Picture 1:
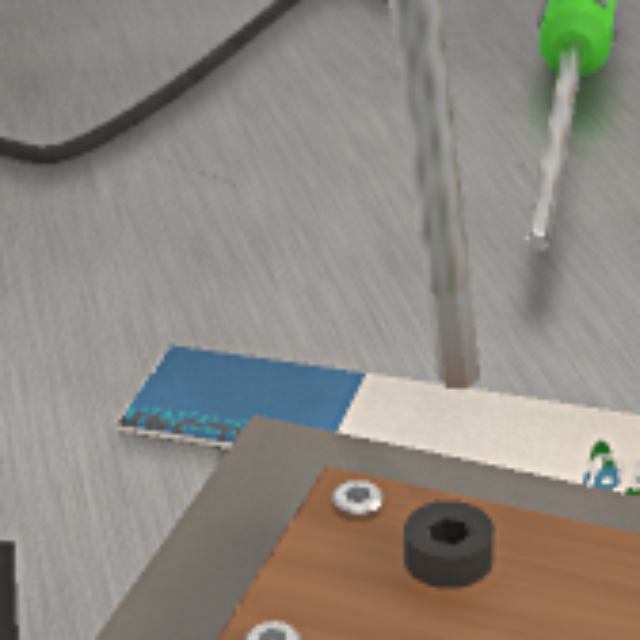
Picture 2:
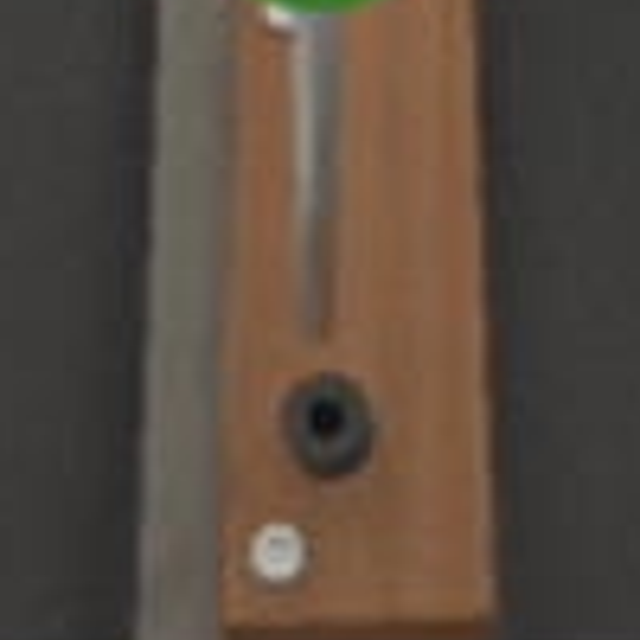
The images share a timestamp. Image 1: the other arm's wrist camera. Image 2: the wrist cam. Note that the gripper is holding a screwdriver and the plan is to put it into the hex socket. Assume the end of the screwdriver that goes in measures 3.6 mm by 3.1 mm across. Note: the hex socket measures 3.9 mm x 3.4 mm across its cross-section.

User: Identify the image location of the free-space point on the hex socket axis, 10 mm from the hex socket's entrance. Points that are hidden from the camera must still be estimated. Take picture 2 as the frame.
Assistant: [310, 372]
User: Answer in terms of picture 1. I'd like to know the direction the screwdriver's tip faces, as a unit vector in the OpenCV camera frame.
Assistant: [0.13, 0.70, 0.71]
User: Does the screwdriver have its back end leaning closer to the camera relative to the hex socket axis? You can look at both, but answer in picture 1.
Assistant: Yes
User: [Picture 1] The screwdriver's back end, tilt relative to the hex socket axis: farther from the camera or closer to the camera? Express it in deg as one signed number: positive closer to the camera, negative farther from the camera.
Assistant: 6
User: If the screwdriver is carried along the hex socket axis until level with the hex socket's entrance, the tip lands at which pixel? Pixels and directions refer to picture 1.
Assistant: [454, 540]
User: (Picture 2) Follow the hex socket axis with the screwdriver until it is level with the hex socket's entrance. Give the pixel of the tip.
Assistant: [341, 406]
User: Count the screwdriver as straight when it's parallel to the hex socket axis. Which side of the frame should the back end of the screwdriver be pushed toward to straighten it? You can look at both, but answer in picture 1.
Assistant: Right
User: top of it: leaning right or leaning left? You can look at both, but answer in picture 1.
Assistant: left
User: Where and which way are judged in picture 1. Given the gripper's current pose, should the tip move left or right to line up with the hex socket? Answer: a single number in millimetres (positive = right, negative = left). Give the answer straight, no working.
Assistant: 0
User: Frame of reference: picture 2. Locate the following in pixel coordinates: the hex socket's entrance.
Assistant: [325, 417]
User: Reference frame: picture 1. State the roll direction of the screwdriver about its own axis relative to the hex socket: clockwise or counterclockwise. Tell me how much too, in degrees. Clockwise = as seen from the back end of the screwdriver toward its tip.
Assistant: Can't tell exactly from this view: somewhere between 3° clockwise and 33° counterclockwise. A closer look or another angle would help.
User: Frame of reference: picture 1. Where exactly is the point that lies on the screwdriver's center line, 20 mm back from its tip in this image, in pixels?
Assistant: [435, 176]
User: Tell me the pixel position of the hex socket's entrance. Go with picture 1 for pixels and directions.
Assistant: [449, 528]
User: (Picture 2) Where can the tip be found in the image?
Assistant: [316, 325]
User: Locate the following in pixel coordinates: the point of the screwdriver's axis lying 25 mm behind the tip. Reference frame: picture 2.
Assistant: [316, 215]
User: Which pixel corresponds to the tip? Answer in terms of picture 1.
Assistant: [459, 379]
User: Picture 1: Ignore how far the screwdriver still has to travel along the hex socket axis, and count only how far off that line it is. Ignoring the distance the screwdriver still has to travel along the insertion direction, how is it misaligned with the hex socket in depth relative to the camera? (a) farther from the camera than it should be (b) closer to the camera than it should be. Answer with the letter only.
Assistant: b
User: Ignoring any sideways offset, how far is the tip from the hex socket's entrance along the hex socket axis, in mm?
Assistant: 17 mm
